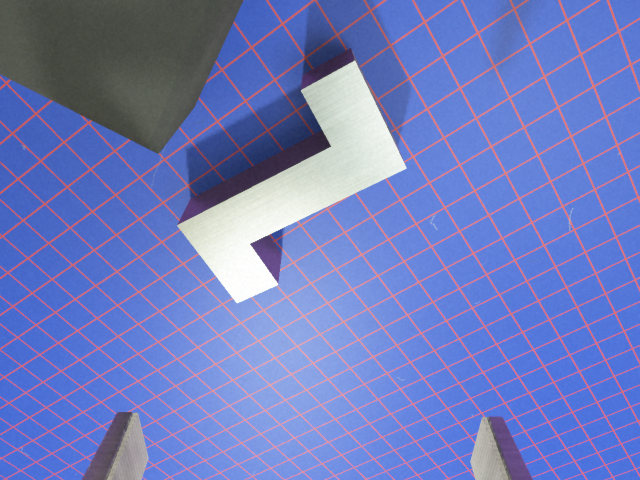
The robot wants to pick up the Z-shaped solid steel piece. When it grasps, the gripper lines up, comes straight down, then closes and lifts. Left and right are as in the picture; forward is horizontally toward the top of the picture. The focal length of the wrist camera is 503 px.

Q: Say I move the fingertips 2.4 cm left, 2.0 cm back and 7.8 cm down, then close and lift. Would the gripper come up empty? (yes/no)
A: yes

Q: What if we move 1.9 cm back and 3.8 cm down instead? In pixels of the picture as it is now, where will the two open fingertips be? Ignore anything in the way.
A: (185, 380) and (438, 384)

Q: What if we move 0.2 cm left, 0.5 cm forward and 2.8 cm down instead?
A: (162, 350) and (448, 354)
